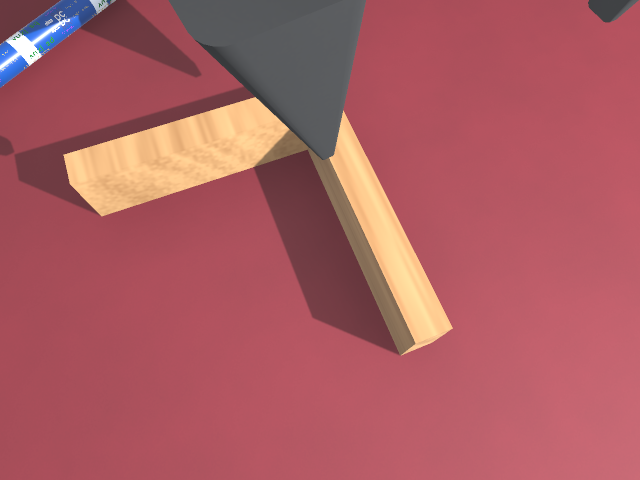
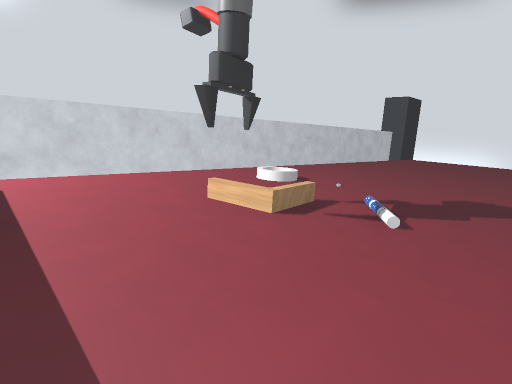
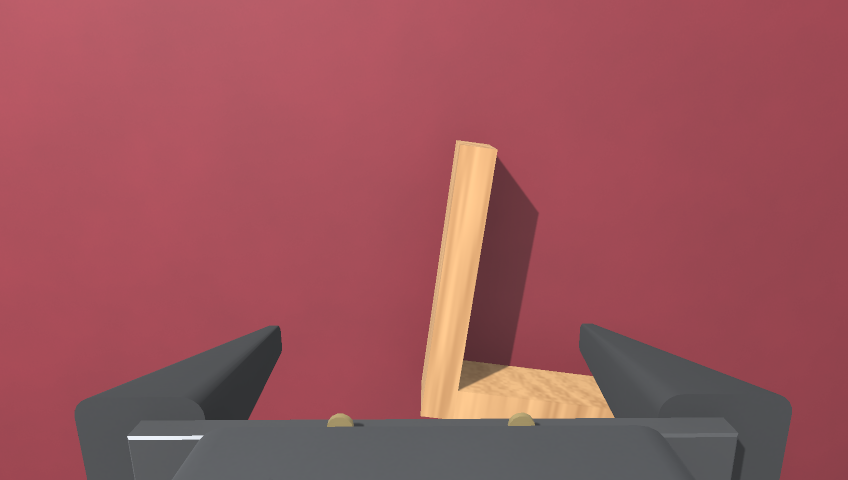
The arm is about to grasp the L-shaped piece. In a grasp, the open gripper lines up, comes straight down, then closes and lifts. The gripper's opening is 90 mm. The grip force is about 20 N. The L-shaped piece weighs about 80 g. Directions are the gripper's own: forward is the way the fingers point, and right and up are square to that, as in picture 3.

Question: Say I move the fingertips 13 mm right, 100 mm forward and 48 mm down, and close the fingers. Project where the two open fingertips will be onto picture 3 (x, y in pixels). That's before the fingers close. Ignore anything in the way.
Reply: (367, 340) and (542, 339)

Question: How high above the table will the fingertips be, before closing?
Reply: 16 mm

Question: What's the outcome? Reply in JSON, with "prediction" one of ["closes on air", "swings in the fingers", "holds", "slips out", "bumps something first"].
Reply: {"prediction": "holds"}
